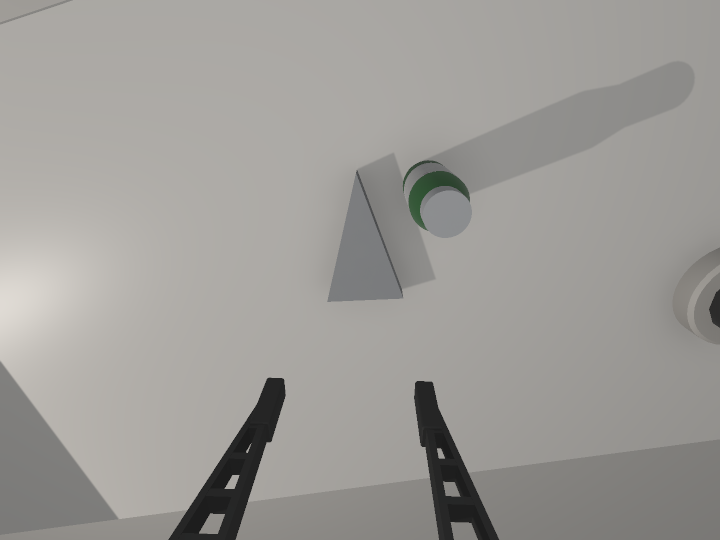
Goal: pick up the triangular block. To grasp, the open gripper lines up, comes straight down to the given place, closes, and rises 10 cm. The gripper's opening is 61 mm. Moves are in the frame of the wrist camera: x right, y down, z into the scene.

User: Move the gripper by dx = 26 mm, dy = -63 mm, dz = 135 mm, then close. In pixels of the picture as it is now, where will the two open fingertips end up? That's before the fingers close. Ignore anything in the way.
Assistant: (349, 260) and (422, 261)

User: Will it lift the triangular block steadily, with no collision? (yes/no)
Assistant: no

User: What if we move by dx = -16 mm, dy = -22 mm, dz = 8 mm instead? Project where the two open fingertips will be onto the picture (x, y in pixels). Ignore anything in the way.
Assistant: (256, 336) and (380, 338)

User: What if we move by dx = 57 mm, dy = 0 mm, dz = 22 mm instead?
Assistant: (399, 373) and (515, 376)
